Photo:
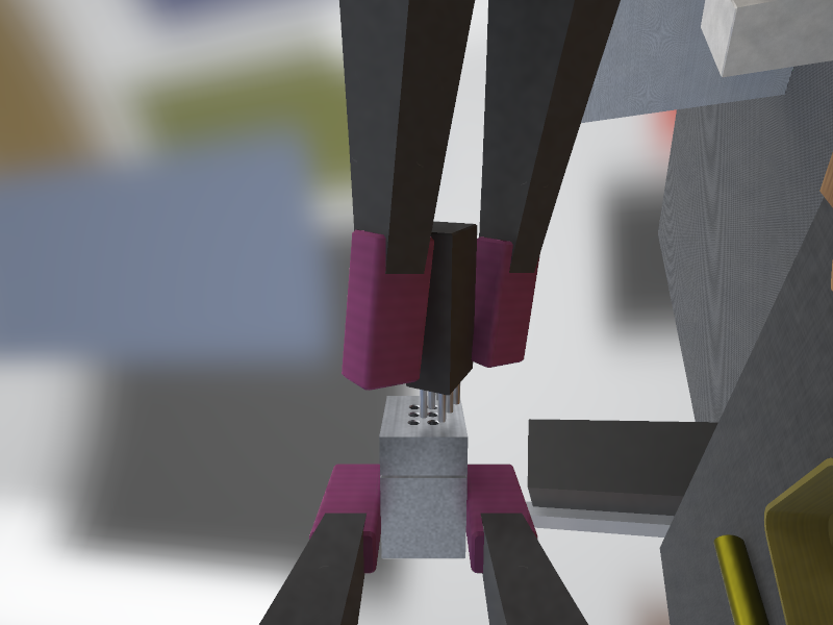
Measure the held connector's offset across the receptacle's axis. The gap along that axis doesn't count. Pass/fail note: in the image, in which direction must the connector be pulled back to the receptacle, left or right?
Left
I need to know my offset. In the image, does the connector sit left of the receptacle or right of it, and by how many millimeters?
Right of it, 3.1 mm
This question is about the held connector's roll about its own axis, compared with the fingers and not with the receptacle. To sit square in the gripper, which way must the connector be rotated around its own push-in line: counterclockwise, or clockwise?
It must be rotated clockwise, by 26 degrees.
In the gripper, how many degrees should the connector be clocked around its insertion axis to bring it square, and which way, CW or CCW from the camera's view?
26° CW
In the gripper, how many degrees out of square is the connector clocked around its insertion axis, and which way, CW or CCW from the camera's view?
26° CCW
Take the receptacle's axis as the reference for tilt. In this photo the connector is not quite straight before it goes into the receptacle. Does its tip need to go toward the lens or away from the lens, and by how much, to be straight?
Toward the lens, 6°
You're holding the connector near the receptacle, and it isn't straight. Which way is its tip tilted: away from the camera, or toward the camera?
away
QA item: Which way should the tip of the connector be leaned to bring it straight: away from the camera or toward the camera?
The tip should be leaned 6° toward the camera.
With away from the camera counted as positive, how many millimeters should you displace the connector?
2.5 mm
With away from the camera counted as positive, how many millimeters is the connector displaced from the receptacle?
-2.5 mm
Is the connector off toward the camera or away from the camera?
toward the camera
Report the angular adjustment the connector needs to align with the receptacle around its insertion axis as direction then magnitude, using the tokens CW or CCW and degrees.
CCW 25
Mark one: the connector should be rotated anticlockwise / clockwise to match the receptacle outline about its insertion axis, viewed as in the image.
anticlockwise
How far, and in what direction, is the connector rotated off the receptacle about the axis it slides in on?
25 degrees clockwise
